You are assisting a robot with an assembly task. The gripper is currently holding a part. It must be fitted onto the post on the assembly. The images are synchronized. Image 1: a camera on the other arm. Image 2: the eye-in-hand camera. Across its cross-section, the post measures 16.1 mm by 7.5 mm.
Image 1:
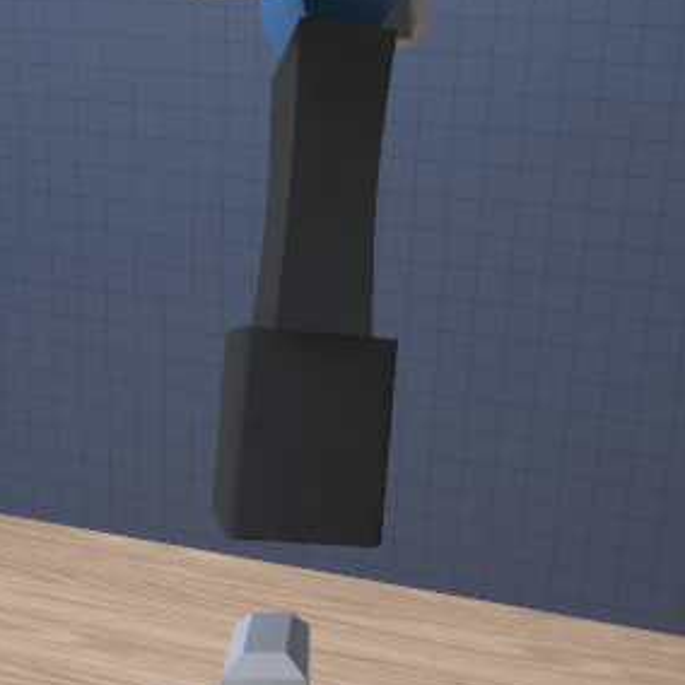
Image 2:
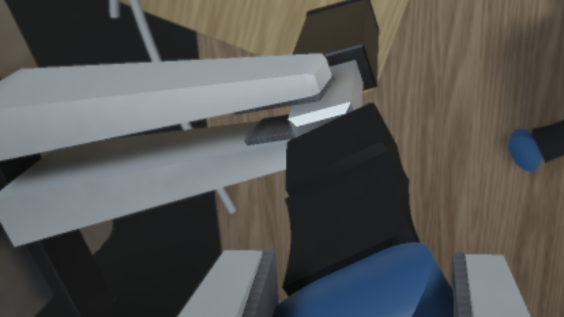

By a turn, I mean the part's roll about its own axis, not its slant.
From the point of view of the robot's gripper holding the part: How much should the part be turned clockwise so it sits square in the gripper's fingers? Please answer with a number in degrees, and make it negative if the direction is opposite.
+24.9

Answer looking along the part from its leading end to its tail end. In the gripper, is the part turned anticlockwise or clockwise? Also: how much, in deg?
Clockwise, 24.9°

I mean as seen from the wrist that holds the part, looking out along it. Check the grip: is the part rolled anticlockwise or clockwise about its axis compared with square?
Anticlockwise

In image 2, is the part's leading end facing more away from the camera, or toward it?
Away

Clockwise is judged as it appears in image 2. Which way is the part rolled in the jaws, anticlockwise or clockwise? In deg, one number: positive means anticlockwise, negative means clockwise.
+24.9
